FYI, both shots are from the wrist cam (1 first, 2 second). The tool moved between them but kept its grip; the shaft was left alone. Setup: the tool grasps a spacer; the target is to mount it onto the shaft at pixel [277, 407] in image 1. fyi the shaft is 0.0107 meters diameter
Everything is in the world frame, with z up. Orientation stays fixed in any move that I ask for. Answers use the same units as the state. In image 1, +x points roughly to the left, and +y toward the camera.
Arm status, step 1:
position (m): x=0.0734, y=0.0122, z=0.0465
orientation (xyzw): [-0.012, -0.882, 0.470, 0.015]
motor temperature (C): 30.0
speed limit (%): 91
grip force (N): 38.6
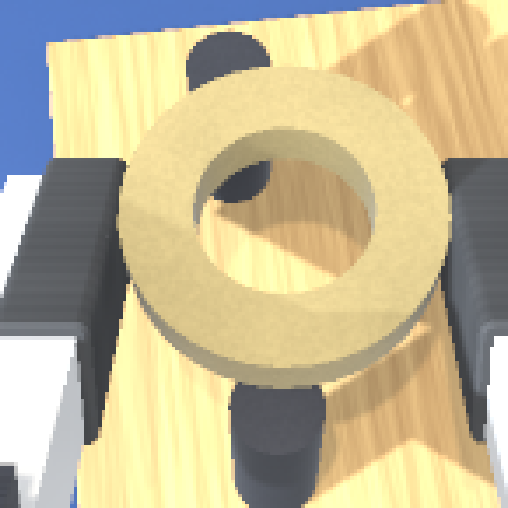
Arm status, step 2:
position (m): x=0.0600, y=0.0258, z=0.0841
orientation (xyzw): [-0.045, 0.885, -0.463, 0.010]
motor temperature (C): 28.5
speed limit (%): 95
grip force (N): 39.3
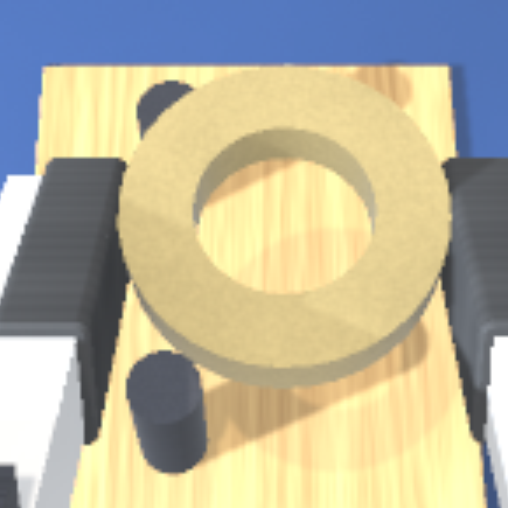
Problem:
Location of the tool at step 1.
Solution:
x=0.0734, y=0.0122, z=0.0465

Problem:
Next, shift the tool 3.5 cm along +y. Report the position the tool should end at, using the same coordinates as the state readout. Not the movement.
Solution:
x=0.0600, y=0.0608, z=0.0841

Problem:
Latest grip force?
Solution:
39.3 N
